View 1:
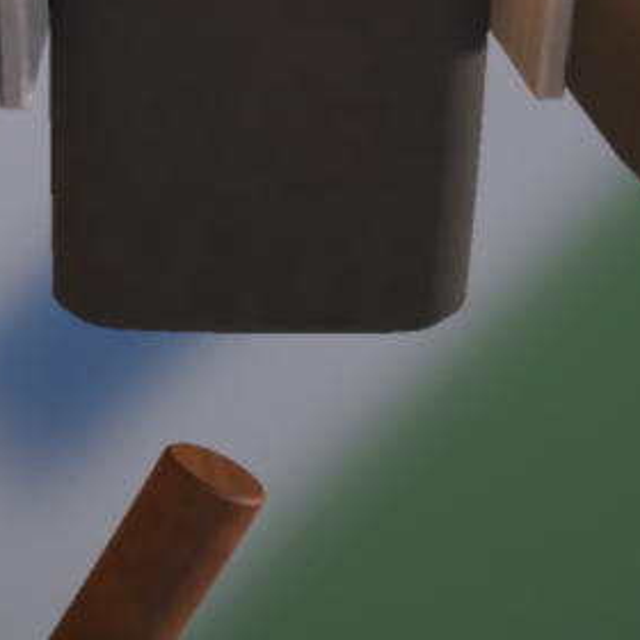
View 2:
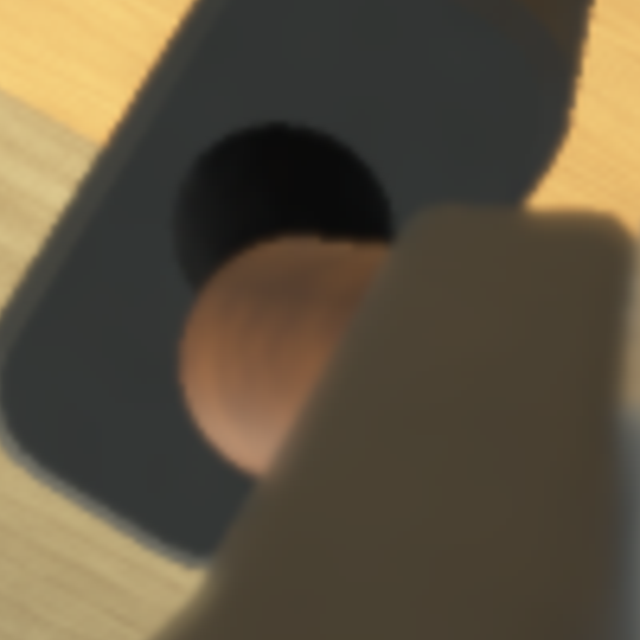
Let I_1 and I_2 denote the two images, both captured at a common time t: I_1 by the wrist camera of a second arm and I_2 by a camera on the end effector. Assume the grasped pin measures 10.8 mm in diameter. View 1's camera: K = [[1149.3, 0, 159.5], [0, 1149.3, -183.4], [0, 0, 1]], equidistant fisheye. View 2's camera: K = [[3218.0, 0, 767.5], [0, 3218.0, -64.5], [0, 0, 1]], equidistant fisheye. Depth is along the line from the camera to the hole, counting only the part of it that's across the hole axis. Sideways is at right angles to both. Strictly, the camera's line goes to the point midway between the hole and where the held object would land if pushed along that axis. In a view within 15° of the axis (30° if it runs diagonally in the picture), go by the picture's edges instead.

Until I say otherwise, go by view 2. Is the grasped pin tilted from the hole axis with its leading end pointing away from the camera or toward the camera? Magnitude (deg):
25 degrees away
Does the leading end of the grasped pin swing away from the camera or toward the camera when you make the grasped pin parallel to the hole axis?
toward
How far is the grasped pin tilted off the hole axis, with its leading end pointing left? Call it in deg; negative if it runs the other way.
17
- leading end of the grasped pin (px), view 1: (218, 469)
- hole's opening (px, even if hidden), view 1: (240, 290)
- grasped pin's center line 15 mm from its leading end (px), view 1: (144, 589)
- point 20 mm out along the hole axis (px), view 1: (232, 467)
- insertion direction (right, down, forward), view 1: [0.01, -1.00, -0.06]
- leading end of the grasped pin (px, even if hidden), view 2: (294, 359)
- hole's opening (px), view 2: (282, 232)
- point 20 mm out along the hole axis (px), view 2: (222, 364)
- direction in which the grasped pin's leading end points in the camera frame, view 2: [-0.44, 0.06, 0.89]
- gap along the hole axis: 18.5 mm
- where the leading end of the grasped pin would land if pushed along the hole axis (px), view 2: (341, 237)
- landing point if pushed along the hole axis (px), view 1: (223, 303)
